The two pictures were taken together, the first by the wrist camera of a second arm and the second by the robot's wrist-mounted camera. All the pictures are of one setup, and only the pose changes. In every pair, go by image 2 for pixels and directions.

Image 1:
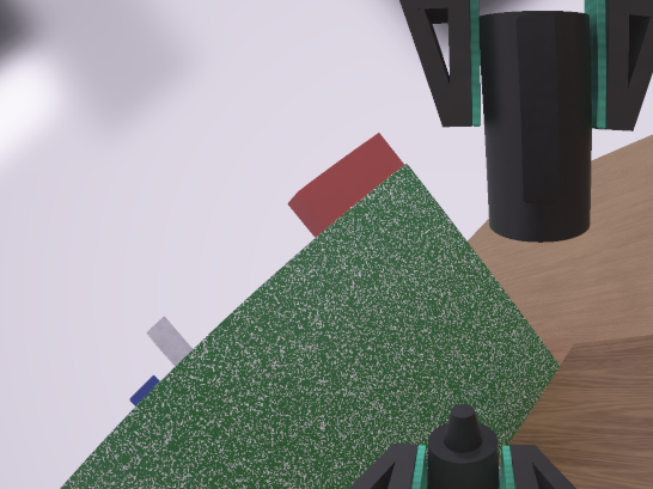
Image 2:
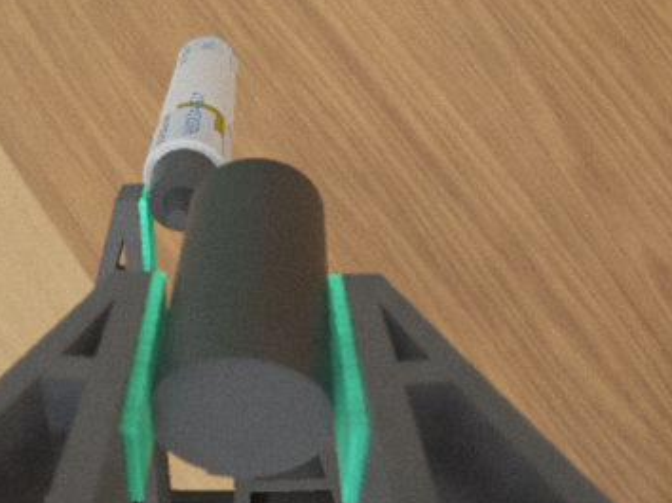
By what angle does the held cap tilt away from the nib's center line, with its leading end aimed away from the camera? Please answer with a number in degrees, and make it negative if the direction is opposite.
-6
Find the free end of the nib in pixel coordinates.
(178, 220)
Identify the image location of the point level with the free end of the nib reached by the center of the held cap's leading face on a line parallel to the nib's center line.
(256, 134)
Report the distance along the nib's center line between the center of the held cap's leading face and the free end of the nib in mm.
29.6 mm

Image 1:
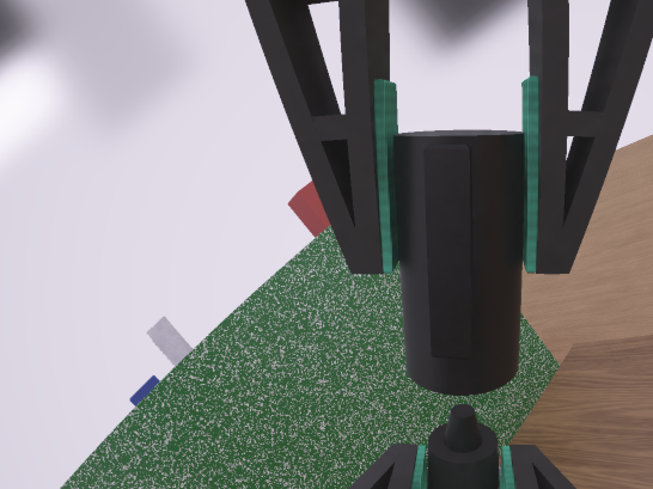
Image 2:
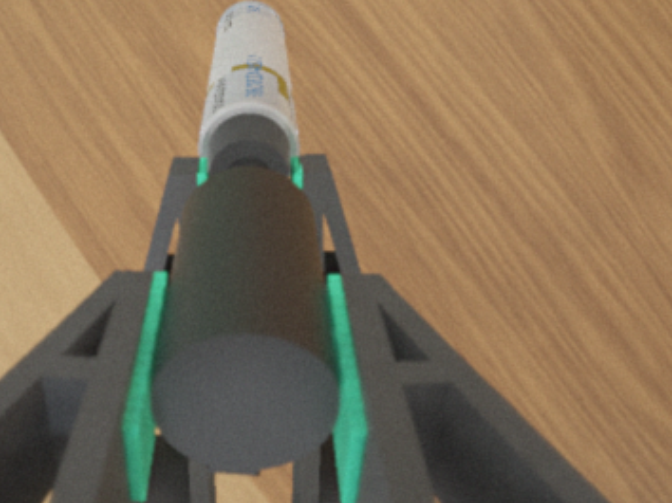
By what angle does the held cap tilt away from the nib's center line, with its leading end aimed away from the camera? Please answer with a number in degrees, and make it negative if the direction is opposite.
0
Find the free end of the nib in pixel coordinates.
(248, 196)
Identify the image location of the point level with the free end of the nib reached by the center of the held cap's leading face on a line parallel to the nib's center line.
(248, 196)
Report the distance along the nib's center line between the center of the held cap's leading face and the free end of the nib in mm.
9.3 mm

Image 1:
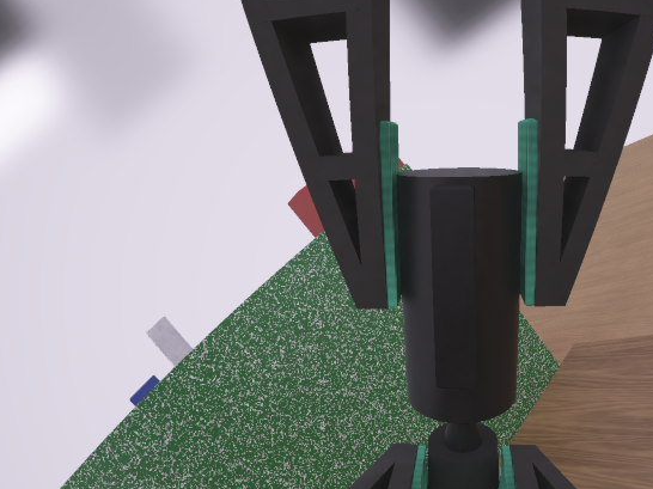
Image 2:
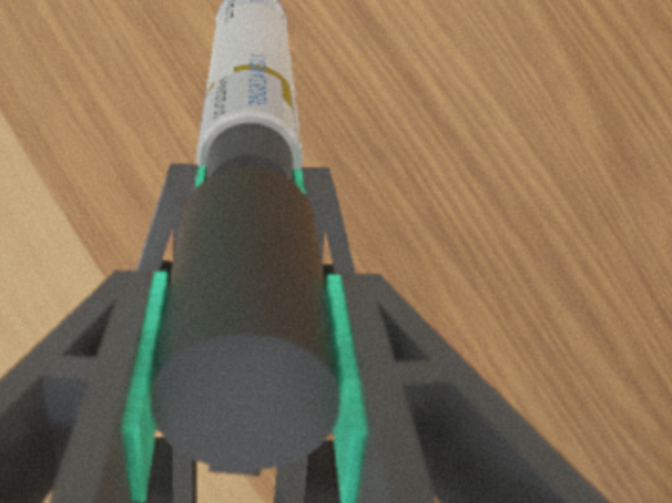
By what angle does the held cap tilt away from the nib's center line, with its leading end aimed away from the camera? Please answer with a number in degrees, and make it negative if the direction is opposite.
3
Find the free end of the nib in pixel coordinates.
(248, 215)
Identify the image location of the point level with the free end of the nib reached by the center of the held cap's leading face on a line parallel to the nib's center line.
(248, 213)
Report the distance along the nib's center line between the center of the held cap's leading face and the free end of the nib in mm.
3.2 mm
